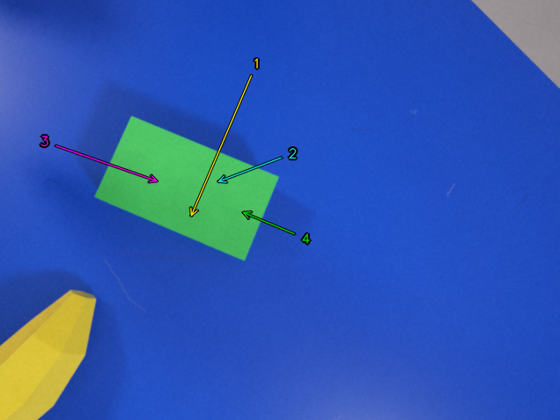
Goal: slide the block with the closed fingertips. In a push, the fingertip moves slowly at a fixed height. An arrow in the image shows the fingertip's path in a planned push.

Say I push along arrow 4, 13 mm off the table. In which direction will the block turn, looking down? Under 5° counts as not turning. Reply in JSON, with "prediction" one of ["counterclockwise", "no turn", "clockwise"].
{"prediction": "no turn"}
